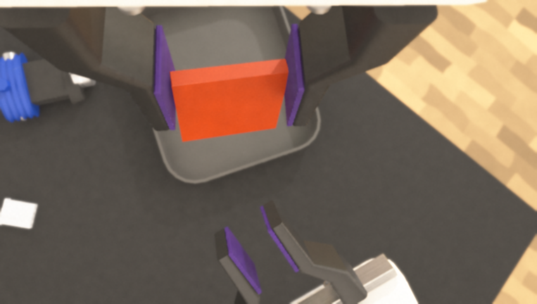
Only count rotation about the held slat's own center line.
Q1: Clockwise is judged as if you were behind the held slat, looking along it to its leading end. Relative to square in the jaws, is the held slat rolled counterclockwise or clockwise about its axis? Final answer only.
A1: counterclockwise
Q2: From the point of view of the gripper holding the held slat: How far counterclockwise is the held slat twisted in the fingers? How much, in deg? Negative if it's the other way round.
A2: 8
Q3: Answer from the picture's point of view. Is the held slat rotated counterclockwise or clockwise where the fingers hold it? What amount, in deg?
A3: 8° counterclockwise
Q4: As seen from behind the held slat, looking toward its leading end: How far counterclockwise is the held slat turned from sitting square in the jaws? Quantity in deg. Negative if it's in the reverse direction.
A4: 8
